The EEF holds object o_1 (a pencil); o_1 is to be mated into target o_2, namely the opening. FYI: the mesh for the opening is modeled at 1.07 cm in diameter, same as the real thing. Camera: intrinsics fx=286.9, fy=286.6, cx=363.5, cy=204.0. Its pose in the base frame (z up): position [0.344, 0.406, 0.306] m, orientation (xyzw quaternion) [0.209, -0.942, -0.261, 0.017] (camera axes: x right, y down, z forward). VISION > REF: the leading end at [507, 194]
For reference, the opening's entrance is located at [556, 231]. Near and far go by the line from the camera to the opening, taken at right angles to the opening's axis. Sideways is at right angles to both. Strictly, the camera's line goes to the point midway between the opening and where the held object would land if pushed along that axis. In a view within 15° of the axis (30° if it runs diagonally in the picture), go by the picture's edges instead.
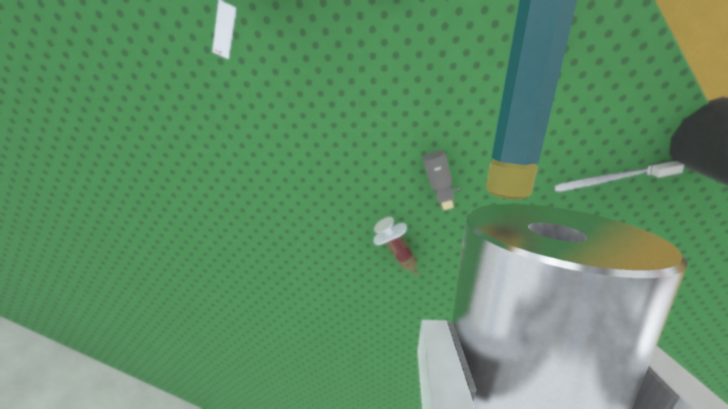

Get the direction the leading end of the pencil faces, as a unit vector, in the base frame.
[-0.39, 0.91, 0.17]

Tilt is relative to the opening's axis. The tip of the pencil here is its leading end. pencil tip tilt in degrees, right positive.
-2

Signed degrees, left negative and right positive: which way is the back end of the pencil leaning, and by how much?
+2°

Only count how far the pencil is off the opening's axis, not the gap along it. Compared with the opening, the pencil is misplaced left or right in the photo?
Left

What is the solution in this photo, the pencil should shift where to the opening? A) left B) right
B

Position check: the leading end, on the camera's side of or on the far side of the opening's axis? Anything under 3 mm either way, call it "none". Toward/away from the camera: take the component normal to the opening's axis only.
Far side

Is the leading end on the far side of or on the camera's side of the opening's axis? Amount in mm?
Far side, 8.4 mm

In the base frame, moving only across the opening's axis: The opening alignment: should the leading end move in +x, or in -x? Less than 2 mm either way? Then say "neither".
-x

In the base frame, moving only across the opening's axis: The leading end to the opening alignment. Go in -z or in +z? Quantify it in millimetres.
+z, 12.3 mm

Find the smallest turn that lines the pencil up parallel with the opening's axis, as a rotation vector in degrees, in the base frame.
[3, 1, 0]

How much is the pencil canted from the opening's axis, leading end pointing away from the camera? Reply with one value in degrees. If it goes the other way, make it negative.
3

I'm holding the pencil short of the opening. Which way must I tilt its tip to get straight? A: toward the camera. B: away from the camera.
A
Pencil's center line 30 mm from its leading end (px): [534, 62]
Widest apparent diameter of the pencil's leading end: 36 px
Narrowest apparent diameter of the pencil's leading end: 9 px
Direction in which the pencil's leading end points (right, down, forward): [-0.02, 0.94, 0.35]
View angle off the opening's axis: 73°
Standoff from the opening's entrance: 4.8 mm
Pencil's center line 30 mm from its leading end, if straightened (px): [529, 63]
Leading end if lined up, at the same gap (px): [561, 210]
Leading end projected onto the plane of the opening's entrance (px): [504, 211]
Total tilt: 4°
